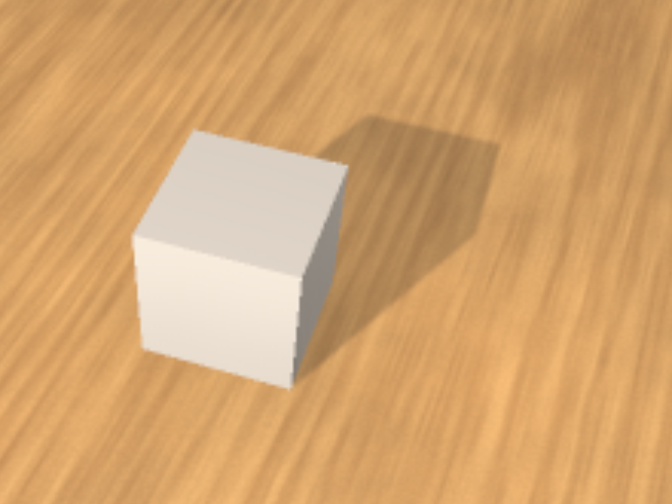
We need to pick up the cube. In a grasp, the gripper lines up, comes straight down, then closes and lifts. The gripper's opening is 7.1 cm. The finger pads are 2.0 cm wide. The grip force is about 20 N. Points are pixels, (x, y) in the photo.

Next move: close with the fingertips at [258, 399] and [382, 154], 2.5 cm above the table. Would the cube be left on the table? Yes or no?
No
